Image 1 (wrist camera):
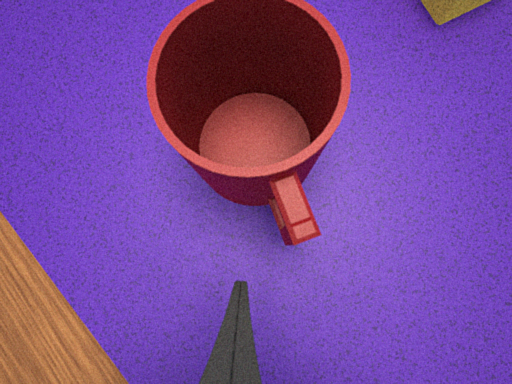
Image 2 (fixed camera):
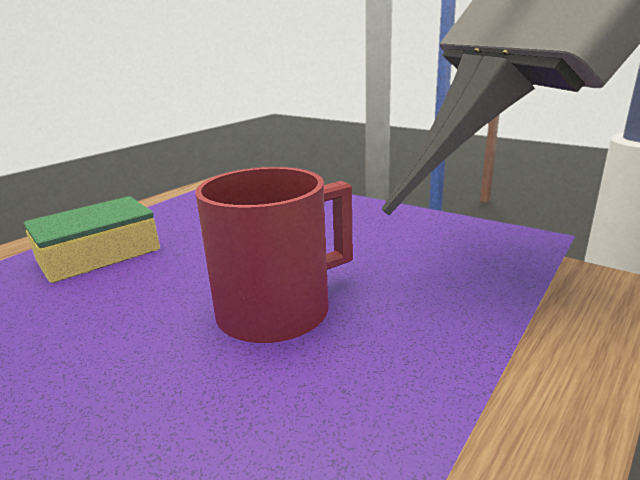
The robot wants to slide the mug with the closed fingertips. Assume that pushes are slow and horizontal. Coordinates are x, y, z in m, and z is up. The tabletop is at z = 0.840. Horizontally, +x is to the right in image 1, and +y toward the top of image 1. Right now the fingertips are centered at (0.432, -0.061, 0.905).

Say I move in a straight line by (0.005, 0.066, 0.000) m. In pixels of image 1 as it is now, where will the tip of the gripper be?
(253, 138)

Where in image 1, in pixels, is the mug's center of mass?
(256, 135)

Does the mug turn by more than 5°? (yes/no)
no
